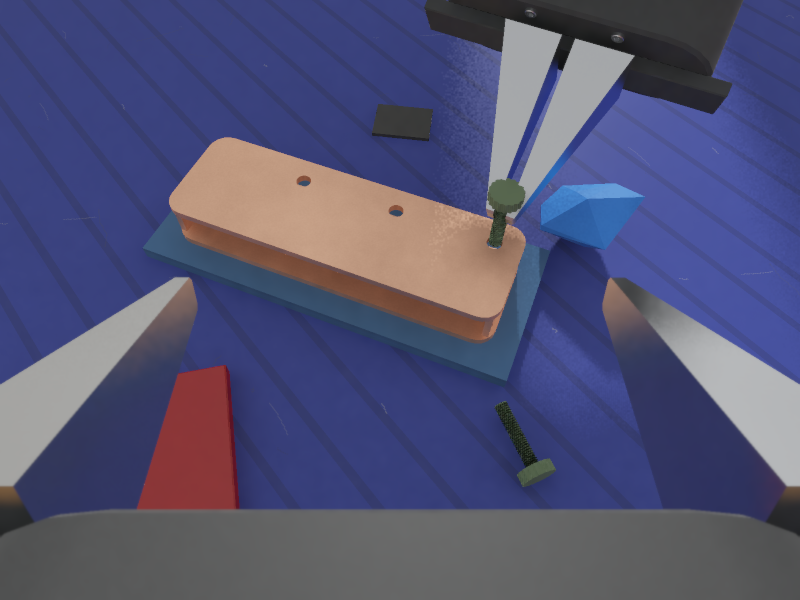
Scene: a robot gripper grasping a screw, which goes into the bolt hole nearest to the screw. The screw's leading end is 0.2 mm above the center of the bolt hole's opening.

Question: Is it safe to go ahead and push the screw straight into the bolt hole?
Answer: Yes. It's lined up and straight, so push it straight in.
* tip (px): (495, 241)
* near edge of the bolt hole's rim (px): (492, 248)
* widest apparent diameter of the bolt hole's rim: 16 px
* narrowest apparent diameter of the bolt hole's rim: 12 px
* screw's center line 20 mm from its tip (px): (502, 212)
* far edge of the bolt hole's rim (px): (496, 236)
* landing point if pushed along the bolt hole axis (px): (495, 242)
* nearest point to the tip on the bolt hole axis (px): (494, 242)
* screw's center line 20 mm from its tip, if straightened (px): (502, 212)
